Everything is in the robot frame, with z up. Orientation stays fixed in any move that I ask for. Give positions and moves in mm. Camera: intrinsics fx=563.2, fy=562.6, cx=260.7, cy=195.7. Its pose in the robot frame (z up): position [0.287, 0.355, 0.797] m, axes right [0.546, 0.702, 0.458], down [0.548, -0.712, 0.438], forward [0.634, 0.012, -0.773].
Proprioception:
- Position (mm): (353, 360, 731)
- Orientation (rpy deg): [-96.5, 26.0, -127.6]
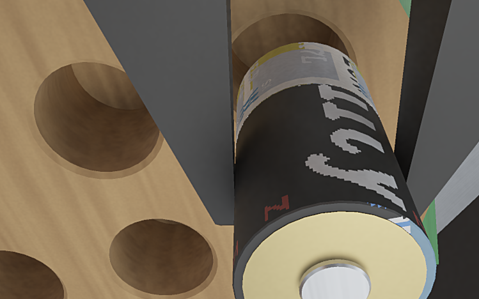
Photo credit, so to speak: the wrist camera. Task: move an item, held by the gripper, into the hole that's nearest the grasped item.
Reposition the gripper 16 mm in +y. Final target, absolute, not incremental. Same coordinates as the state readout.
(353, 376, 731)
